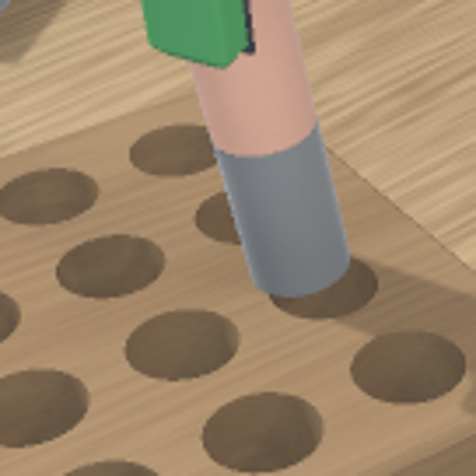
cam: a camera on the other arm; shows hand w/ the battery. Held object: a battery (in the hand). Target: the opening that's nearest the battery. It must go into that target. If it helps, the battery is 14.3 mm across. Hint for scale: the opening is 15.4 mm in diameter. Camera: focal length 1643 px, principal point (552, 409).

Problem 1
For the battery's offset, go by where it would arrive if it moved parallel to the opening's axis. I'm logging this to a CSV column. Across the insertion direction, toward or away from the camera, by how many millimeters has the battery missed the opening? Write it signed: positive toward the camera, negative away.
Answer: -3.9
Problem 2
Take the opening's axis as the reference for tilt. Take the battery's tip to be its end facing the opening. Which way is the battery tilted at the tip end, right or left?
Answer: Right
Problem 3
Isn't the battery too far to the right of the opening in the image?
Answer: No
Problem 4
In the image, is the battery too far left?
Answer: Yes
